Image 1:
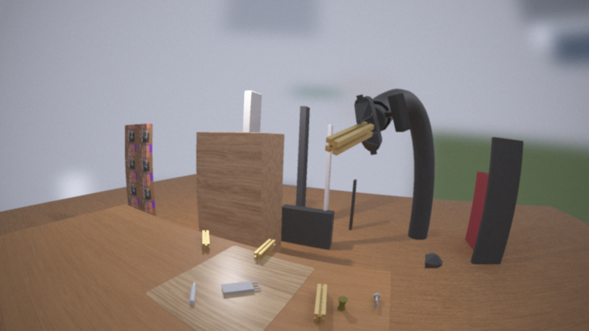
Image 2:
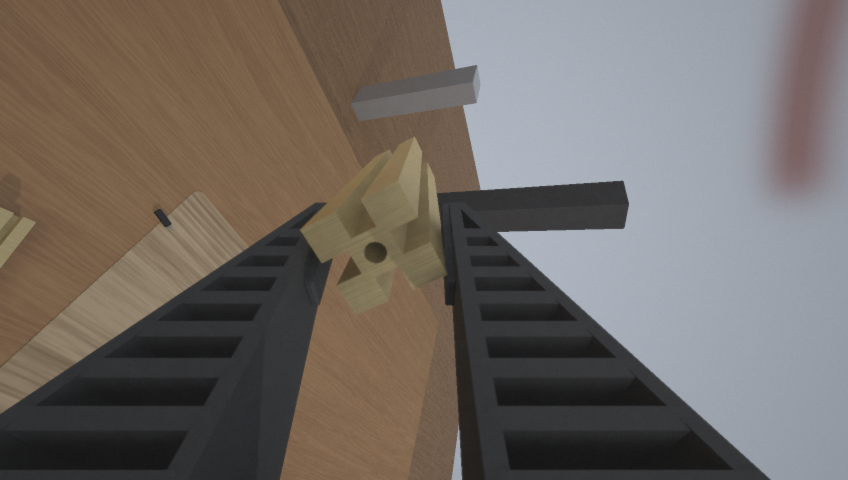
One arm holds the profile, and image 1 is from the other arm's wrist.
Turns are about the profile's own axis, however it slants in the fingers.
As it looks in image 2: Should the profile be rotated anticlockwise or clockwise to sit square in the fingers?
Clockwise

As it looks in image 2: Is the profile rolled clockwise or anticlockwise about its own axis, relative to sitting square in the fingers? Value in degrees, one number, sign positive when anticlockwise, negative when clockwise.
+26

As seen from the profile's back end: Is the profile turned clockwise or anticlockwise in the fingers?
Anticlockwise
